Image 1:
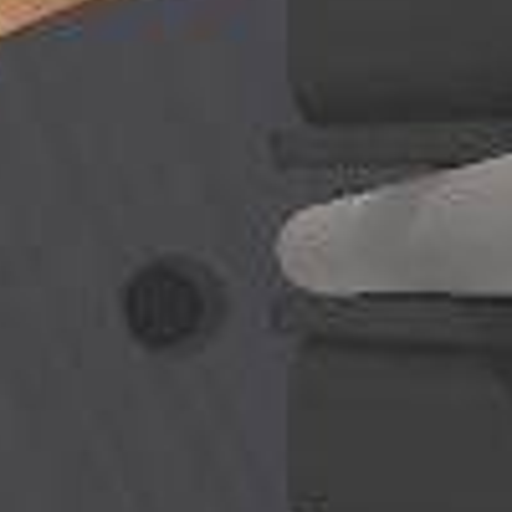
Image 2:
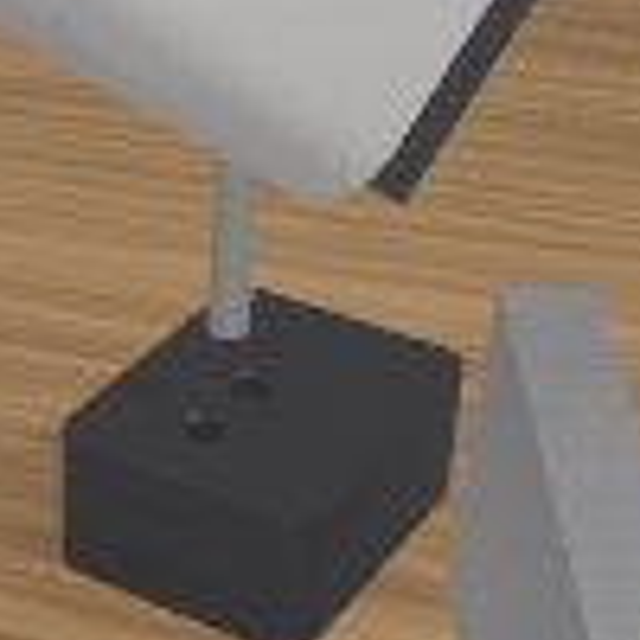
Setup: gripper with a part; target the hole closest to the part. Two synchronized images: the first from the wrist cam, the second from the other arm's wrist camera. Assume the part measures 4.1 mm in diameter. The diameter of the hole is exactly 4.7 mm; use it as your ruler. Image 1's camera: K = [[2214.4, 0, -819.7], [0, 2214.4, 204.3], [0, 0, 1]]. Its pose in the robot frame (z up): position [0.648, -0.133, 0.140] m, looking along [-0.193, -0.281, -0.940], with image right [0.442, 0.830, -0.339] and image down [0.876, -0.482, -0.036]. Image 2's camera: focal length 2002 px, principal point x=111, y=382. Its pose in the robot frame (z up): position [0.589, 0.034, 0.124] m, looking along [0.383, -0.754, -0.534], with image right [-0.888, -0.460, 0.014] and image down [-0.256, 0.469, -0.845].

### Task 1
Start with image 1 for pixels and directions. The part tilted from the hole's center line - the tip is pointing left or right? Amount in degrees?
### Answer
0°
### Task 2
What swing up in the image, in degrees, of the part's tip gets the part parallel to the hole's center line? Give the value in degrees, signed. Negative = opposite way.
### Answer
0
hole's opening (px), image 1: x=360, y=237
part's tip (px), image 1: x=326, y=249
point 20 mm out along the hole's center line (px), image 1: x=438, y=227
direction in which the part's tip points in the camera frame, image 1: [0.34, 0.04, 0.94]
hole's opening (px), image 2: x=204, y=428
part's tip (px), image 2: x=228, y=328
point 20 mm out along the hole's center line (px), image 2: x=213, y=248
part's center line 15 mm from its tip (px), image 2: x=235, y=188
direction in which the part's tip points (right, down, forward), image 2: [-0.01, 0.84, 0.54]
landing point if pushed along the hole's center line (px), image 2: x=223, y=416
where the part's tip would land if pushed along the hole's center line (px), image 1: x=297, y=252
